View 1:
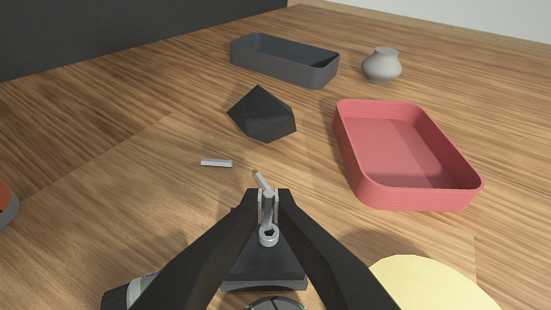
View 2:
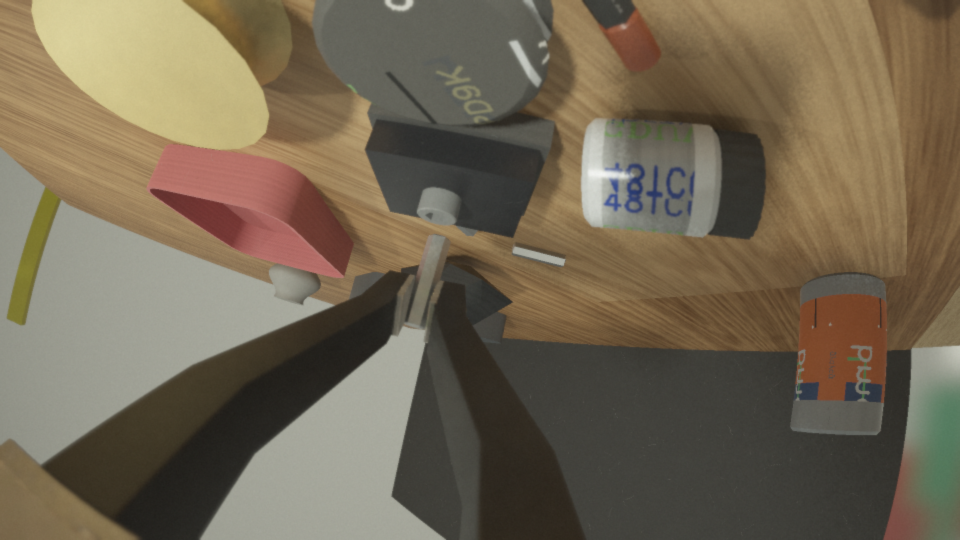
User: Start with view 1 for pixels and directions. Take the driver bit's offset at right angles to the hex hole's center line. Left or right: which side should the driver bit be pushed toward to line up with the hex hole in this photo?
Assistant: right
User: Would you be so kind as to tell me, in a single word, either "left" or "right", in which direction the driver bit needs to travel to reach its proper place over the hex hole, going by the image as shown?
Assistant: right
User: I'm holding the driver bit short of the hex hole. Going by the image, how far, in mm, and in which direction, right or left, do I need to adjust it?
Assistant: 2.8 mm, right
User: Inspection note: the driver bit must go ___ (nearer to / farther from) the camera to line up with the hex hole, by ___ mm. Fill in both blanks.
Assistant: Nearer to, 1.7 mm
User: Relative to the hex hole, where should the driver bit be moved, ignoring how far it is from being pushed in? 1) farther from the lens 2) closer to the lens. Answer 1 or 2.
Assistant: 2
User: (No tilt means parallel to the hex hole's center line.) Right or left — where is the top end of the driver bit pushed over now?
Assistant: It is pushed over to the right.
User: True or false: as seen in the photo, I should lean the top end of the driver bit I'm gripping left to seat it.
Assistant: True
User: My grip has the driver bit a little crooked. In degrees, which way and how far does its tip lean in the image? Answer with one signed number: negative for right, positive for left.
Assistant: 2°
